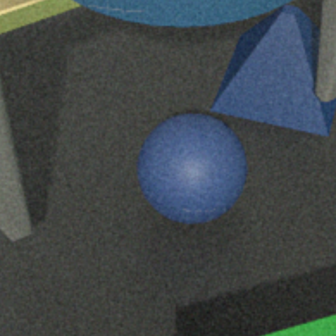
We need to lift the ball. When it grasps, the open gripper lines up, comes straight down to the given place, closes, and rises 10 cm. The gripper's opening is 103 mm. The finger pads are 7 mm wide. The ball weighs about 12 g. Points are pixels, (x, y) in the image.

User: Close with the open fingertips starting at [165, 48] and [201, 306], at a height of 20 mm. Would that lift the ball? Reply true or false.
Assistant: true
